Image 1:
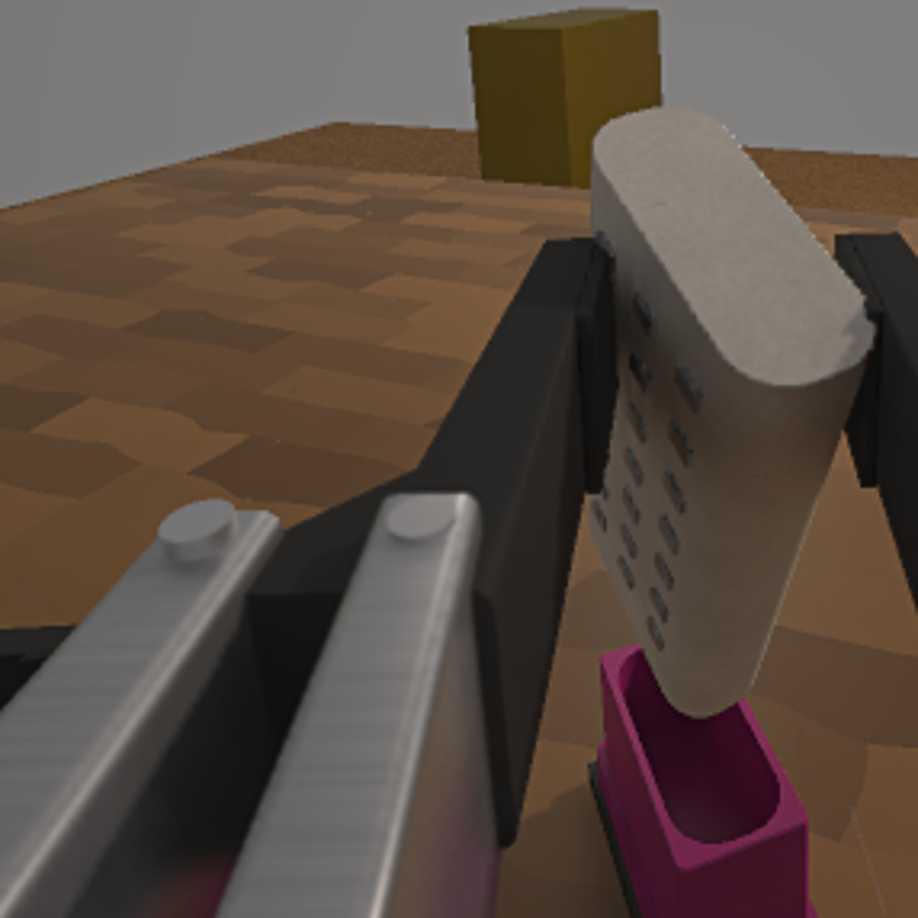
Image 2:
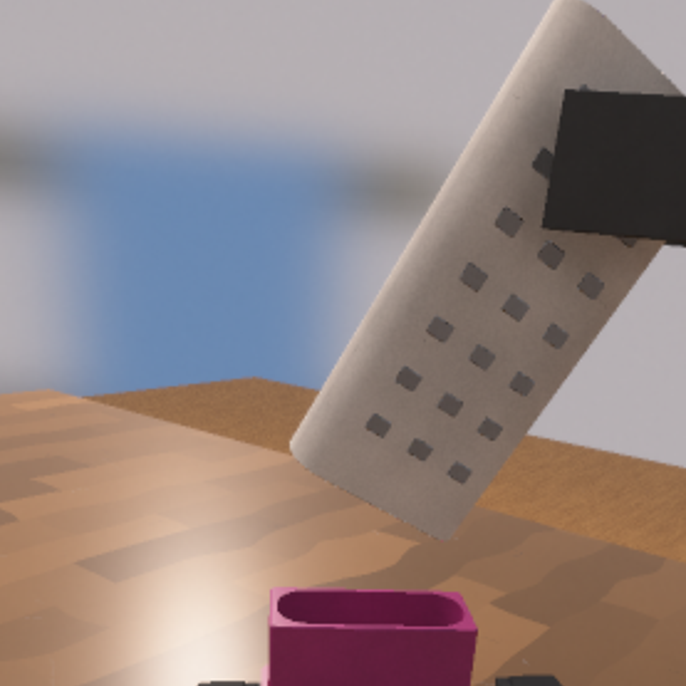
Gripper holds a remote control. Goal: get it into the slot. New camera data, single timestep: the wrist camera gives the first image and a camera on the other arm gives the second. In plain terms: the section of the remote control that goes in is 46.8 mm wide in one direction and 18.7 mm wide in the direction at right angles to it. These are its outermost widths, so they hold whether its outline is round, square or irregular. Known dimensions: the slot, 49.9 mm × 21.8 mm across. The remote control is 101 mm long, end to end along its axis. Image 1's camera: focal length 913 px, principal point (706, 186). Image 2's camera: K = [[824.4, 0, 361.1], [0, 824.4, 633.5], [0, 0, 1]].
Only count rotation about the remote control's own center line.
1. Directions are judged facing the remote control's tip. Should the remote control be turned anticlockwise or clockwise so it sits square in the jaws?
anticlockwise
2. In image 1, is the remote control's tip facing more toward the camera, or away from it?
away
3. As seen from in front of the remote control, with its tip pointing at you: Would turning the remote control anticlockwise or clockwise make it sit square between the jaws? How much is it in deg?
27 degrees anticlockwise
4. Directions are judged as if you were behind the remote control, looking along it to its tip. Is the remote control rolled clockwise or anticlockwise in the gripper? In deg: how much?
27 degrees anticlockwise
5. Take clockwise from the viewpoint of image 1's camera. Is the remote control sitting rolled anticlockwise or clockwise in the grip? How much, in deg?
27 degrees anticlockwise
